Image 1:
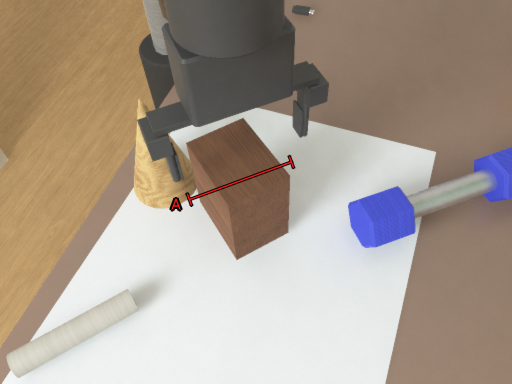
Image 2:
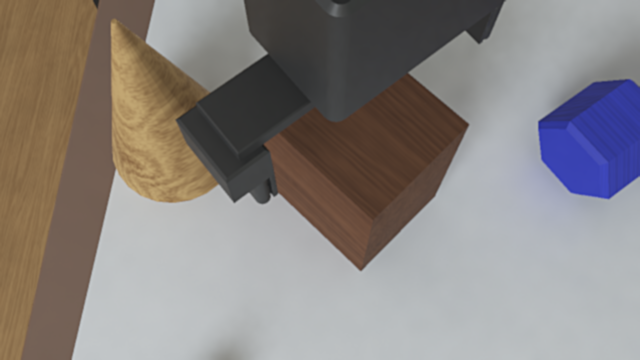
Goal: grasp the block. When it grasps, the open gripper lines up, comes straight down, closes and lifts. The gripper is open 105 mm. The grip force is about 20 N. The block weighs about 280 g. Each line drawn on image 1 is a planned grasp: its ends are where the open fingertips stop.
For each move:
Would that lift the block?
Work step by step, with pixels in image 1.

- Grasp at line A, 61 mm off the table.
Open fingertips: (189, 199) and (291, 162)
Way in: clear.
The fingers overlap it by 33 mm from their tips.
Width at the pads: 61 mm
Once gripped, the pads press on it about 5° from head-on.
Weight: about 280 g
Center of mass: (239, 190), 2 mm horizontally from the middle of where it's gripped
The pads can hold that.
Answer: Yes
